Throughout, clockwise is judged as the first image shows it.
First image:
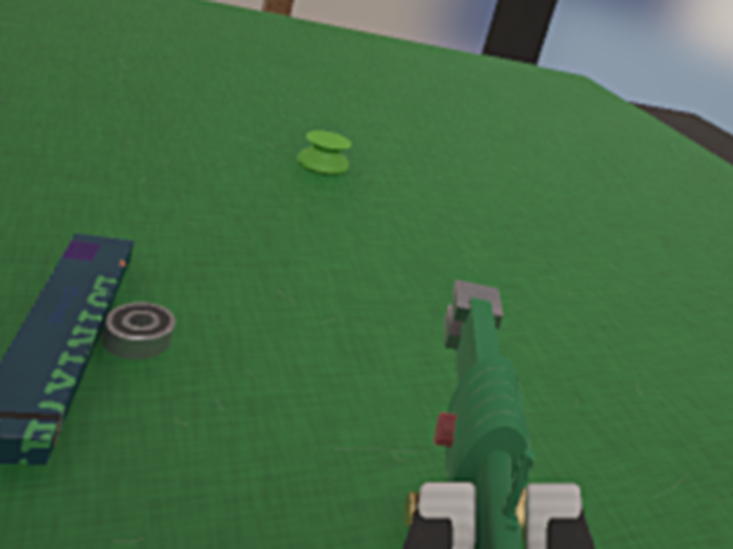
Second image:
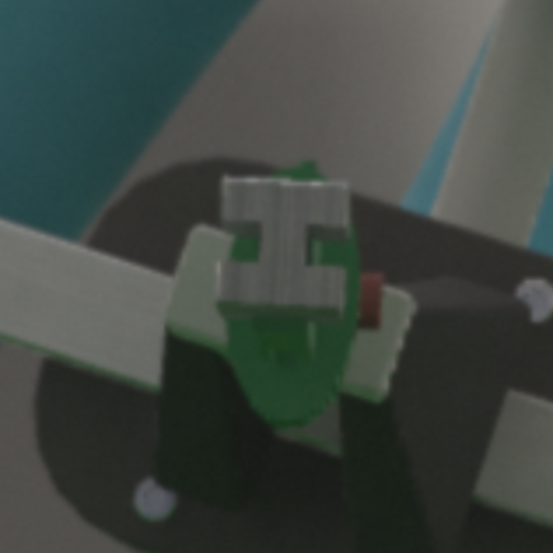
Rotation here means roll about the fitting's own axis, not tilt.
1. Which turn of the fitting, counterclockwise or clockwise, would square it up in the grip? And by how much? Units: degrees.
Counterclockwise, 16°

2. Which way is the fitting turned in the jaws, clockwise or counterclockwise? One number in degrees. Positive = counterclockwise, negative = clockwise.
-16
